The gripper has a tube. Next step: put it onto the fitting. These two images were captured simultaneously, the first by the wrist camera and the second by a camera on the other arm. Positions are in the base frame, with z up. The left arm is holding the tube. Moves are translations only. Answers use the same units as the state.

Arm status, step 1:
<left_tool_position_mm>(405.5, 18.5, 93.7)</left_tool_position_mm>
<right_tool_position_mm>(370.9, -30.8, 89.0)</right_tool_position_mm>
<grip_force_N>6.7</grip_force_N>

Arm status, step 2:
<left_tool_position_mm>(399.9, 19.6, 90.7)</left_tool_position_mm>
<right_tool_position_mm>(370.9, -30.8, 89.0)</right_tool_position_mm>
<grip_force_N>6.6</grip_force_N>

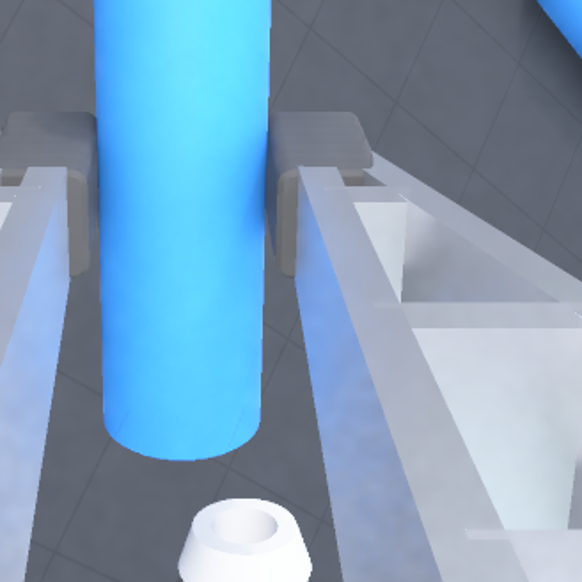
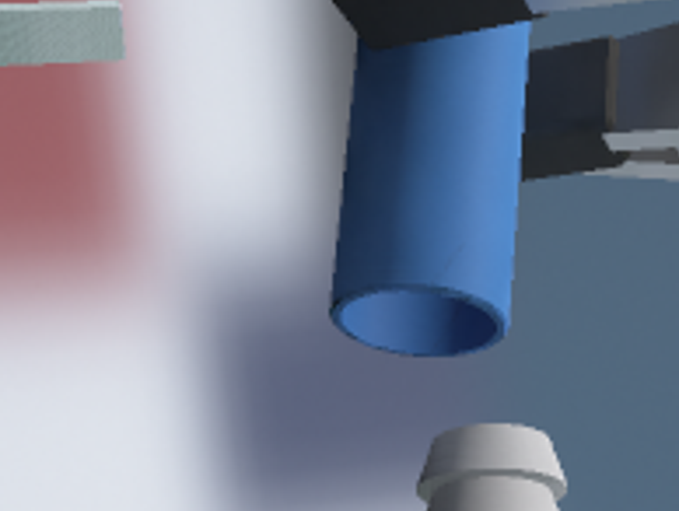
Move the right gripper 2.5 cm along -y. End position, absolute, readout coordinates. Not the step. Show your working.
Now at (370.9, -30.8, 89.0)
Move by (0.0, -25.0, 0.0)
x: 370.9 + 0.0 = 370.9
y: -30.8 - 25.0 = -55.8
z: 89.0 + 0.0 = 89.0
Answer: (370.9, -55.8, 89.0)
